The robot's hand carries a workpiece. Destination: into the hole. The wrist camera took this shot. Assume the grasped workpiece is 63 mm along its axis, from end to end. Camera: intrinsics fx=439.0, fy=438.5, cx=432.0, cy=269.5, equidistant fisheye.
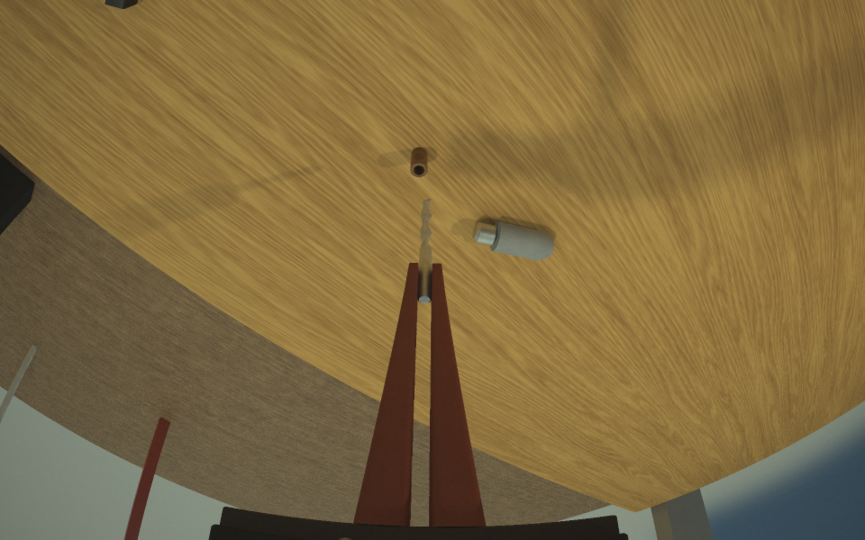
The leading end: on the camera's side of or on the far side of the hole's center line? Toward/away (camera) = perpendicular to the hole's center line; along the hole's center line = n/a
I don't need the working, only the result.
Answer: Camera's side
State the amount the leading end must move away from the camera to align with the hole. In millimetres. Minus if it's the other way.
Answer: 4.5
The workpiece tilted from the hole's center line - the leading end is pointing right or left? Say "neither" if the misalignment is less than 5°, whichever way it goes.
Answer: neither
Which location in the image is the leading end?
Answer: [427, 201]
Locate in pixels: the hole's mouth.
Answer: [418, 170]
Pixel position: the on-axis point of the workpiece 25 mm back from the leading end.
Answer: [426, 234]
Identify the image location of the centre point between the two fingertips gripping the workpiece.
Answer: [425, 272]
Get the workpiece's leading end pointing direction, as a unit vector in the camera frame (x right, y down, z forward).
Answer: [0.01, -0.69, 0.72]
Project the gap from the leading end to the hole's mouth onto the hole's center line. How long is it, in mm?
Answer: 37.3 mm
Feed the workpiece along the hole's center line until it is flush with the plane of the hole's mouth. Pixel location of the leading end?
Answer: [427, 163]
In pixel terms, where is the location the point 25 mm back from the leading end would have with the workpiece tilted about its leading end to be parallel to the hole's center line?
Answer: [426, 233]
